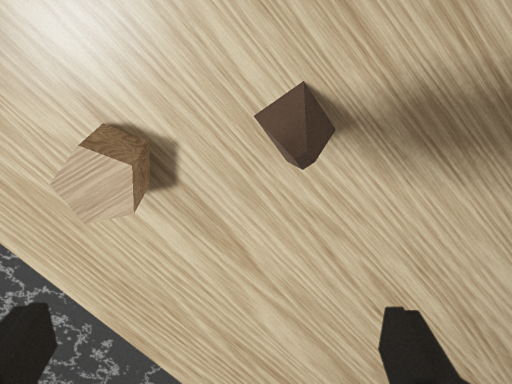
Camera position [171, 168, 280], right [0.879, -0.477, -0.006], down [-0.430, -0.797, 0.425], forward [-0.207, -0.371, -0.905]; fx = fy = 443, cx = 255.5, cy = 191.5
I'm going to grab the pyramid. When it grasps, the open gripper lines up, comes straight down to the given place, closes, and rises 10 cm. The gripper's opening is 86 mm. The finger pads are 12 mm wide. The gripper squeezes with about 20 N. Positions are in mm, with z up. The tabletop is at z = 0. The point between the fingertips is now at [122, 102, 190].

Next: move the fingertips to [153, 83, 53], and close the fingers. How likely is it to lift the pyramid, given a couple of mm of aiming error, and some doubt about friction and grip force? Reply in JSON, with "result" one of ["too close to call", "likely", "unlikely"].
{"result": "likely"}

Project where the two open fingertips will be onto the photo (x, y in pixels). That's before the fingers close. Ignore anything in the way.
[225, 152] and [383, 154]

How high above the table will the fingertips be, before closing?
53 mm
